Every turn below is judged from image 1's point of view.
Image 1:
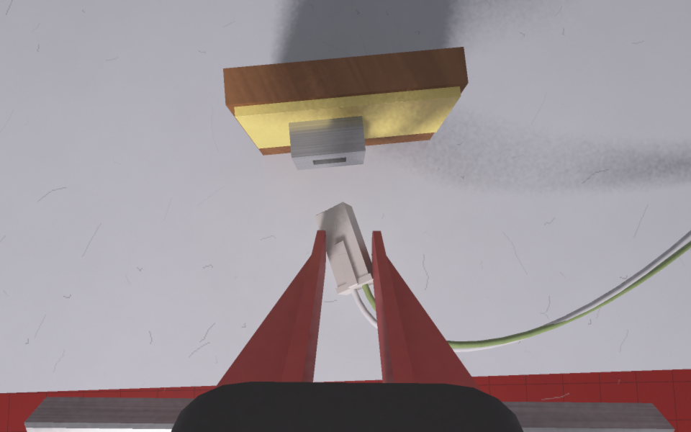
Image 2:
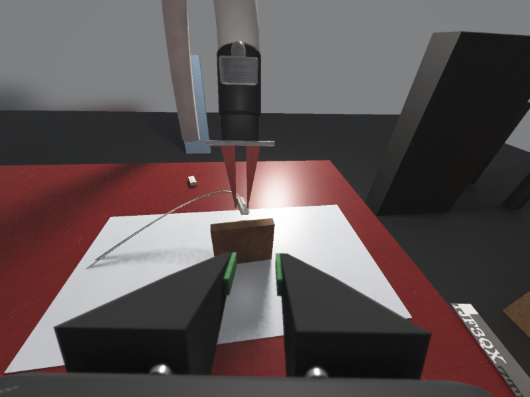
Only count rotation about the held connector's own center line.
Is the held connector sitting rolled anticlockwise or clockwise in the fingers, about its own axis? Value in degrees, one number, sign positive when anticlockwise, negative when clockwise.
+26
